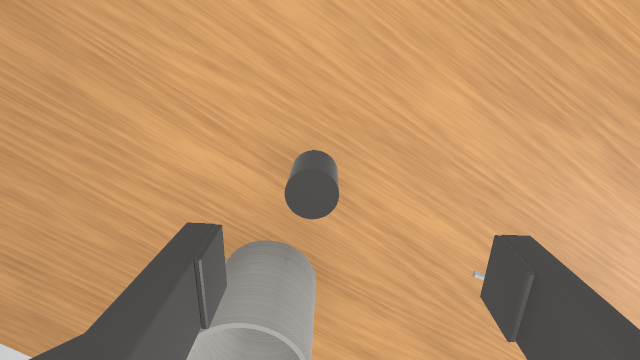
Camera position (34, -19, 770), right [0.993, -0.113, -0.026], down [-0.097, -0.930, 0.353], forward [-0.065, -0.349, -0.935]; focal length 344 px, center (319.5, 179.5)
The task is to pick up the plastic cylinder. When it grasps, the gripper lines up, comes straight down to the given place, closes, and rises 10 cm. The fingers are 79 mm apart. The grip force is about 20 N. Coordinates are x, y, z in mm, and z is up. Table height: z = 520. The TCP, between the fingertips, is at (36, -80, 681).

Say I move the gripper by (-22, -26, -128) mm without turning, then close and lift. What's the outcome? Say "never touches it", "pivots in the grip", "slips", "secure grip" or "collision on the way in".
secure grip

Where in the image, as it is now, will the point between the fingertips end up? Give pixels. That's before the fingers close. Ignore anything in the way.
(312, 188)

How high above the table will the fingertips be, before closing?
33 mm
